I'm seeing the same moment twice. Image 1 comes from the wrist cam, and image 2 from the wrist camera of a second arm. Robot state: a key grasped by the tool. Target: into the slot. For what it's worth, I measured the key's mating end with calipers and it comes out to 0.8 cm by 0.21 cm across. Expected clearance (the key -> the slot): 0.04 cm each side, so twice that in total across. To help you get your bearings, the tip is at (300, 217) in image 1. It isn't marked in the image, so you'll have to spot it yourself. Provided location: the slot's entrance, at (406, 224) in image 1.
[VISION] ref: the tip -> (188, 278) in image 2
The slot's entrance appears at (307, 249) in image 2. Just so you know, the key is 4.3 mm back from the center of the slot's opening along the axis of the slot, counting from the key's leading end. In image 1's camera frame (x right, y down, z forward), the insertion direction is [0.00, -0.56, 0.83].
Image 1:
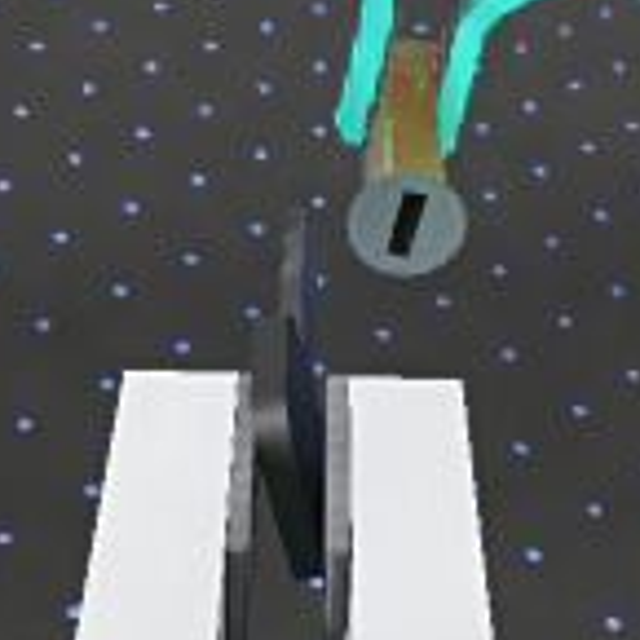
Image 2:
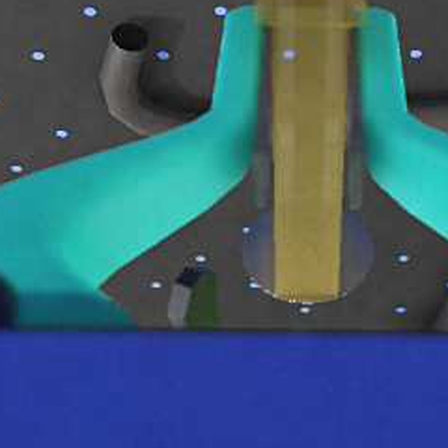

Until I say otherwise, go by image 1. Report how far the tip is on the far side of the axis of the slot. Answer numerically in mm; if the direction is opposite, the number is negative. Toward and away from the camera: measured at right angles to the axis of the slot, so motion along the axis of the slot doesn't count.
-4
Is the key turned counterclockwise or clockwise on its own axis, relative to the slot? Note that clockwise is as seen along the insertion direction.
Counterclockwise
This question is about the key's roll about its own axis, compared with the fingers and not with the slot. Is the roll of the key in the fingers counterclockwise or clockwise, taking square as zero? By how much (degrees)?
14.1° counterclockwise
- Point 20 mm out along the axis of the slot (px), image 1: (413, 314)
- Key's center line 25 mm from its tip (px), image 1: (297, 335)
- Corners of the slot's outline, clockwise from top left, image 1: (404, 190), (427, 195), (408, 257), (385, 253)
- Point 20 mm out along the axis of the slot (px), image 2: (305, 364)
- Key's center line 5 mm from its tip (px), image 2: (190, 307)
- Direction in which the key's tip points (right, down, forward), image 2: [0.01, -0.81, -0.59]
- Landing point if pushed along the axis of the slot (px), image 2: (186, 251)
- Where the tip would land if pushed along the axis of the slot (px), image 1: (301, 199)
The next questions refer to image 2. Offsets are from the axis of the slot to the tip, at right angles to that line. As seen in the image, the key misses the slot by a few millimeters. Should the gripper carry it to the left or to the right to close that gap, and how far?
To the right, 13 mm
